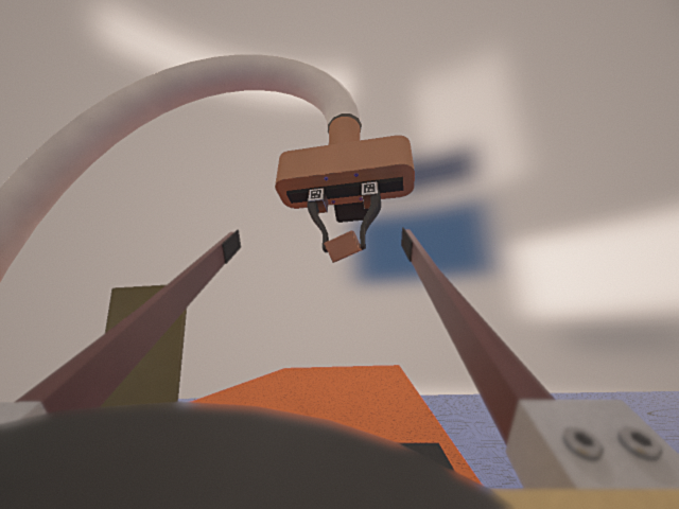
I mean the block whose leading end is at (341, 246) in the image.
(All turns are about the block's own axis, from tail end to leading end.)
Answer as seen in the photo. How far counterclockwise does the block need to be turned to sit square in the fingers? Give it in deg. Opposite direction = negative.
-19
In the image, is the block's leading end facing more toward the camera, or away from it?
toward
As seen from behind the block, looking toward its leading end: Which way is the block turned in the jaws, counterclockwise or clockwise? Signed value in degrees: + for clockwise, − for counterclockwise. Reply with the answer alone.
19
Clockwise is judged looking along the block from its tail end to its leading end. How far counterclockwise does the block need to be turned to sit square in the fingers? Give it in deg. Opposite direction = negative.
19
